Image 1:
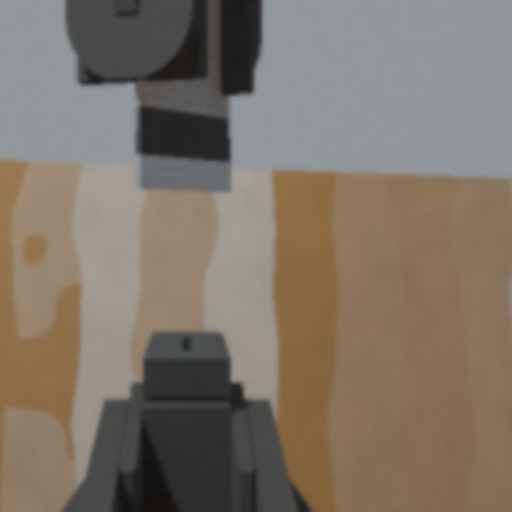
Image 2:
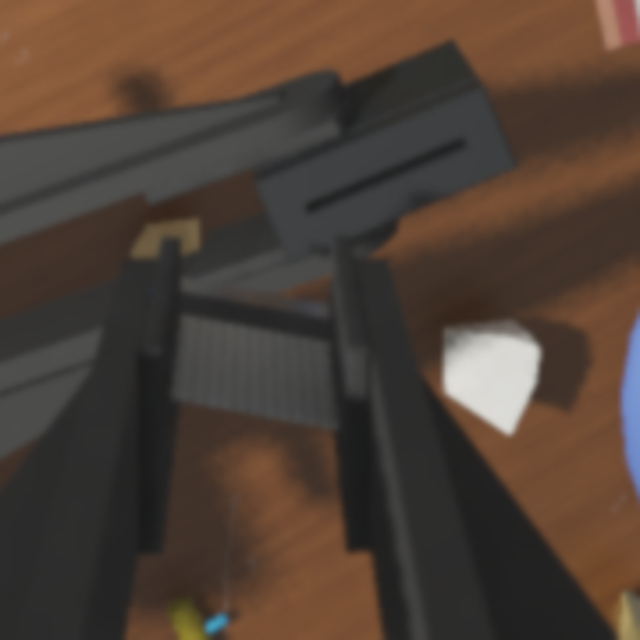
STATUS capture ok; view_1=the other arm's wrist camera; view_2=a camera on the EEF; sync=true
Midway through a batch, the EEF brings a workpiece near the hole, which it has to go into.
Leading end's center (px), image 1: x=186, y=190
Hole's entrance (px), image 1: x=187, y=341
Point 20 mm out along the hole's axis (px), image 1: x=187, y=197
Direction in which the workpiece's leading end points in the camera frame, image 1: [0.00, 0.98, -0.19]
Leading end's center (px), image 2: x=254, y=293
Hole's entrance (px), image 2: x=387, y=176
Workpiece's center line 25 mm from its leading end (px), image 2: x=253, y=395
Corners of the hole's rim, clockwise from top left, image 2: x=306, y=205, x=463, y=138, x=467, y=147, x=310, y=214
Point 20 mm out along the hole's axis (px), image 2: x=403, y=230
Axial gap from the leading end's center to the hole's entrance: 20.4 mm
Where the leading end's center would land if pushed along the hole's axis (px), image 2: x=254, y=231
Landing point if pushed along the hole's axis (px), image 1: x=186, y=357

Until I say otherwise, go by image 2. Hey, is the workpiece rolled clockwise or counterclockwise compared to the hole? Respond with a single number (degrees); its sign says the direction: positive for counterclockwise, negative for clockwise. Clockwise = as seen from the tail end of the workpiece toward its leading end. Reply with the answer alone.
-34

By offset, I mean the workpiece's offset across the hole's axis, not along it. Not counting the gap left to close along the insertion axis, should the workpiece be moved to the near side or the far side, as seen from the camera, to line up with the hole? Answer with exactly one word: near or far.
near

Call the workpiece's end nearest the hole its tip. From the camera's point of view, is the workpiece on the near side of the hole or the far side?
The far side.

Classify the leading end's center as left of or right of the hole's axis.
Left

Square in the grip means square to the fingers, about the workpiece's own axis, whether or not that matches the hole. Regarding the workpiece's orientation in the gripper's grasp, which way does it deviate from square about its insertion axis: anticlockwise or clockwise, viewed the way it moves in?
Clockwise

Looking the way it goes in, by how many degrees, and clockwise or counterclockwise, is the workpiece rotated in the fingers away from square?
It's rotated 11° clockwise away from square.

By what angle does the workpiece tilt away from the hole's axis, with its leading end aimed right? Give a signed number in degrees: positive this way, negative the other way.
0

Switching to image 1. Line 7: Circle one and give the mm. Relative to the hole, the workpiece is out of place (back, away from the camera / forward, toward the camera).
Forward, toward the camera, 17.8 mm

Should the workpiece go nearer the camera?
No
